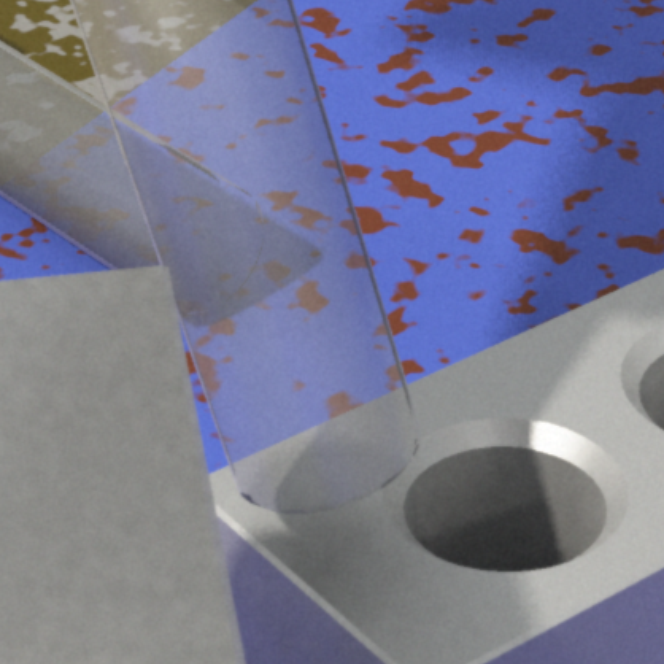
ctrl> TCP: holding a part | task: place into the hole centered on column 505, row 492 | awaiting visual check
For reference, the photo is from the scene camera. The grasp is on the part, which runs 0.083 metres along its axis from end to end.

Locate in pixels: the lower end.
(330, 464)
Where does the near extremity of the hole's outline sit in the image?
(508, 557)
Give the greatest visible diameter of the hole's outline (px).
204 px
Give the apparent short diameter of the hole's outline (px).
127 px
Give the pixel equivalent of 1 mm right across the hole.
10.4
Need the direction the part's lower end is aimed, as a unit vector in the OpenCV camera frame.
[0.22, 0.85, 0.48]
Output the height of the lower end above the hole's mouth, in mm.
7.2 mm
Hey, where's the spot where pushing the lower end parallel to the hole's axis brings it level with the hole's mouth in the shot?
(332, 525)
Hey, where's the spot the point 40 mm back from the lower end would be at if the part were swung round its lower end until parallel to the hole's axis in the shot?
(322, 88)
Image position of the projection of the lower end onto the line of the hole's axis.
(507, 432)
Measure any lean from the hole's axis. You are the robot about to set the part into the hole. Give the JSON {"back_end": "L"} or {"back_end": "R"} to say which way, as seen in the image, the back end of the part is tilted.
{"back_end": "L"}
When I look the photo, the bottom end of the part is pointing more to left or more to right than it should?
right
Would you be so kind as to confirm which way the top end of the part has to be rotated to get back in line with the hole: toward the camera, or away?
Toward
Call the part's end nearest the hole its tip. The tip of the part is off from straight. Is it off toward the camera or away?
toward
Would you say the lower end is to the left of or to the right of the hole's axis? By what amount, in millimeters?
left, 16.5 mm
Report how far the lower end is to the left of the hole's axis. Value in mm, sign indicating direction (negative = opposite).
16.5
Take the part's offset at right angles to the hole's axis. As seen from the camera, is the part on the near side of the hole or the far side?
near
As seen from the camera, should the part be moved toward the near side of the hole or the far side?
far
